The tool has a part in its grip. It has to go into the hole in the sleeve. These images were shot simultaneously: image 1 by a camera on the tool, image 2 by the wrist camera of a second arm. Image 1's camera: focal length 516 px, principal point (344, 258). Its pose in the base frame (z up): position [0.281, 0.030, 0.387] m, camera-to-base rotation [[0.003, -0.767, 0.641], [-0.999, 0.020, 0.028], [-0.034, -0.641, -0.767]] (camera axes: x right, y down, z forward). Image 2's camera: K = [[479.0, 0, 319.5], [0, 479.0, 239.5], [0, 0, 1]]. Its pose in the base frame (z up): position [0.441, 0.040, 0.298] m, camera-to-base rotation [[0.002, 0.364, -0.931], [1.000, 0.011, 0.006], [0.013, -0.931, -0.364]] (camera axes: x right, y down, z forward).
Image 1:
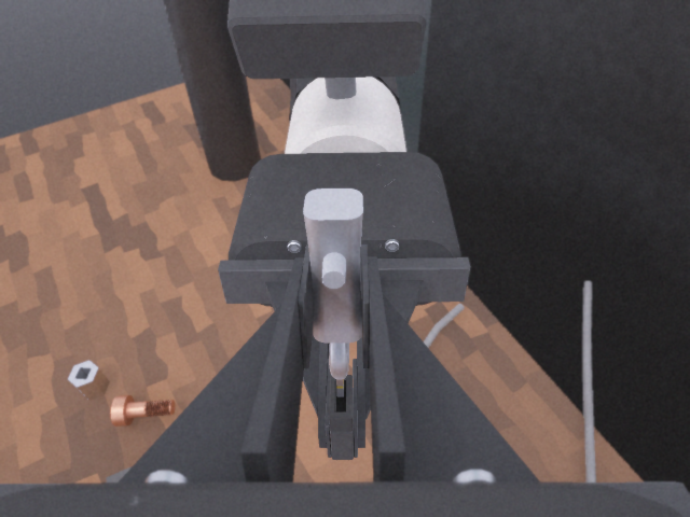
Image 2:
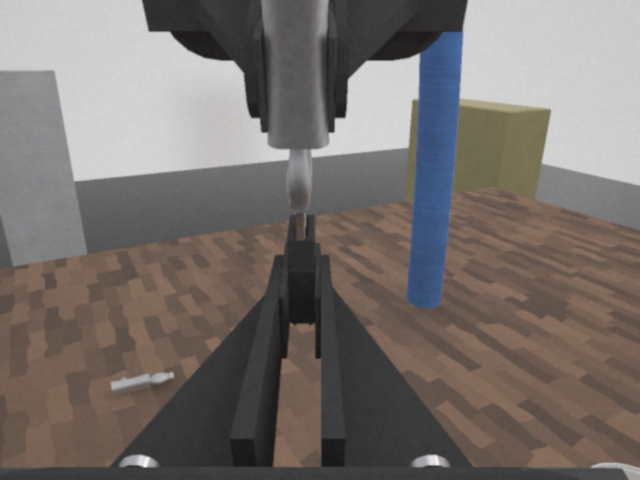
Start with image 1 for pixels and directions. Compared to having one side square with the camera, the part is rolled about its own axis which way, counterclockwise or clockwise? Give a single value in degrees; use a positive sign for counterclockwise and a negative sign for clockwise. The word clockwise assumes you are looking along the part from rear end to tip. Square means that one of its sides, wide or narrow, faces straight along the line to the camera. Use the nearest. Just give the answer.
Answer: -3
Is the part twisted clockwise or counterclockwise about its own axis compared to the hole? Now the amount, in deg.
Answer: 0 degrees
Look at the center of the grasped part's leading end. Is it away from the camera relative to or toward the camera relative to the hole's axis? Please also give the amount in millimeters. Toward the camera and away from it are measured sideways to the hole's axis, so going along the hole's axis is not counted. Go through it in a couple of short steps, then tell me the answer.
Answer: Image 1: tip at (340, 384), hole at (340, 395)
Image 2: tip at (301, 229), hole at (301, 225)
Let g be the gap along the axis, d the offset away from image 1's camera, and s the offset to the right in image 1
s ≈ 0.1 mm
In image 1 it looks 2.8 mm out along the axis: 0.54 g + 0.84 d = 2.8
In image 2 it looks -0.8 mm out along the axis: 0.89 g - 0.45 d = -0.8
Solving: g = 0.6 mm, d = 3.0 mm
Answer: 3.0 mm away
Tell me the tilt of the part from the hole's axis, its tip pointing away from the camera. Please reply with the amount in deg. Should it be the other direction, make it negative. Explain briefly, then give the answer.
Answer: If it were straight, the part would be seen about 34° from end-on
It's seen about 40° from end-on
Its rear end leans 40 - 34 = 6° away from the camera, so its tip points toward the camera
Answer: -6
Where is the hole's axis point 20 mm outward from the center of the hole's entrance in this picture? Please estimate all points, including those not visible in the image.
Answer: (338, 347)
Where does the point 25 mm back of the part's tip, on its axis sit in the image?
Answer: (338, 314)
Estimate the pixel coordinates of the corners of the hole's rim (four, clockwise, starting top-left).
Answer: (336, 379), (346, 379), (345, 411), (335, 411)
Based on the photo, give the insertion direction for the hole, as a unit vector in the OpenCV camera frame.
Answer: [0.02, 0.73, 0.68]
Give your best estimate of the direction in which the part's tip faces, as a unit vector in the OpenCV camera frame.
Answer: [0.02, 0.80, 0.60]
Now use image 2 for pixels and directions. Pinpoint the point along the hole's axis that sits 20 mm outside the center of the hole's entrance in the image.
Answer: (299, 139)
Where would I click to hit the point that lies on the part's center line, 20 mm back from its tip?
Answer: (299, 144)
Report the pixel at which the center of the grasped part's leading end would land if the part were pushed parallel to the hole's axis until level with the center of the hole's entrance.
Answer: (301, 232)
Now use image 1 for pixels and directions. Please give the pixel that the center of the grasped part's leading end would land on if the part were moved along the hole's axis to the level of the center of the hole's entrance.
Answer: (340, 385)
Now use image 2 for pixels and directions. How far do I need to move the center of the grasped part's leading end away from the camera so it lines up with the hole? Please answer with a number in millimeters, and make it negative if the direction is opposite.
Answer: 2.9
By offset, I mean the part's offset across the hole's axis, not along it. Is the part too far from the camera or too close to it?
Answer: Too close to the camera, by 2.9 mm.
